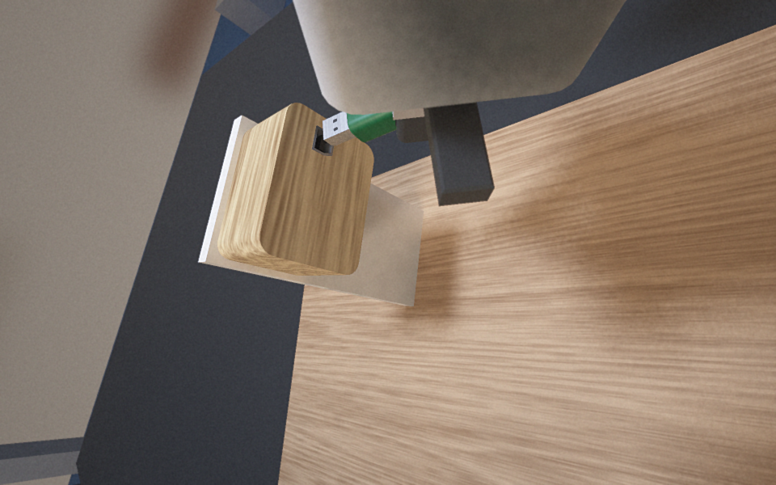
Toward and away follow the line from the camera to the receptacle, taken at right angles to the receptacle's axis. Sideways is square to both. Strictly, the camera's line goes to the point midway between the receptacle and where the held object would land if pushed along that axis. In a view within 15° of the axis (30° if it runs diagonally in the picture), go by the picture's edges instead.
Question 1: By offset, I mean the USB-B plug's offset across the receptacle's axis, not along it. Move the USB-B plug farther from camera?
Yes
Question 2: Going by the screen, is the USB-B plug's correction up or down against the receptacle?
The correction is down on the screen.
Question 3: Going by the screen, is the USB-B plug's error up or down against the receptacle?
The error is up on the screen.
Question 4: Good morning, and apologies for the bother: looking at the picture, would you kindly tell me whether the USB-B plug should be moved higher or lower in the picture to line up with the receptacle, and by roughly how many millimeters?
Lower, by 1.8 mm
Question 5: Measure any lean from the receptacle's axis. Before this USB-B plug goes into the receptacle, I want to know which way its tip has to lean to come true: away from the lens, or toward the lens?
Away from the lens
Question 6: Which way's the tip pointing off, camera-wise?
Toward the camera.
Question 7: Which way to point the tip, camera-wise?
Away from the camera.
